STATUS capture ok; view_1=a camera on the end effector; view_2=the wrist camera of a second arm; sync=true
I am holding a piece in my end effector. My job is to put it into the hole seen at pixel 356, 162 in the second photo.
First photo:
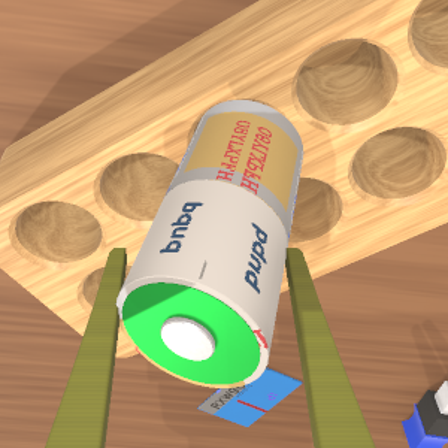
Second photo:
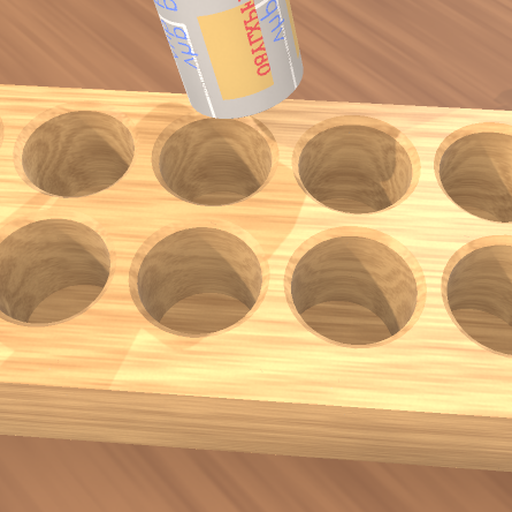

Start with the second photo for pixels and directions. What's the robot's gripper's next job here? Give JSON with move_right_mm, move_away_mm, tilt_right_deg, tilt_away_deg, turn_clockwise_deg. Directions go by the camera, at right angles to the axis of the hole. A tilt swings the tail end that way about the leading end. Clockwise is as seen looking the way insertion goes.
{"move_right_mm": 33.1, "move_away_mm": -11.2, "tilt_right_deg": 14, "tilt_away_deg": -10, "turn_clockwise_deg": 0}
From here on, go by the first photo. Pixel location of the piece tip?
[248, 144]
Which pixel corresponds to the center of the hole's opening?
[348, 88]
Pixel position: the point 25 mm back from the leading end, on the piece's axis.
[229, 205]
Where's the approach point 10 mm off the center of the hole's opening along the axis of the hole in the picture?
[357, 106]
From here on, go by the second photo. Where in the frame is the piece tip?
[245, 82]
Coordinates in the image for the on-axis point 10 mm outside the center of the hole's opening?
[360, 139]
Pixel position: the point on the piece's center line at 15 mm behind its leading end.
[231, 33]
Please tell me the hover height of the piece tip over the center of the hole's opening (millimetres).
17.3
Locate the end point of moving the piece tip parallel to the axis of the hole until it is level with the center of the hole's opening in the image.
[246, 127]
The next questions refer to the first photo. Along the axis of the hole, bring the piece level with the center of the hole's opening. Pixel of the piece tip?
[244, 109]
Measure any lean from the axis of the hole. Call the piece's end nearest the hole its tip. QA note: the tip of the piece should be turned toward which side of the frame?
Left
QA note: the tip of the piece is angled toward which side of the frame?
Right
